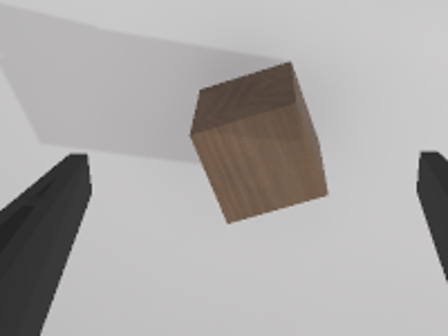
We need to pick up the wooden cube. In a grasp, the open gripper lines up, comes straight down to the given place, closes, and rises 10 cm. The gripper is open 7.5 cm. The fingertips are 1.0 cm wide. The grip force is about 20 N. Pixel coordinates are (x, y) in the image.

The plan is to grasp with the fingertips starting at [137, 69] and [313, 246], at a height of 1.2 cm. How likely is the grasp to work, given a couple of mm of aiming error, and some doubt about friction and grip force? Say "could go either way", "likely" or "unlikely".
likely
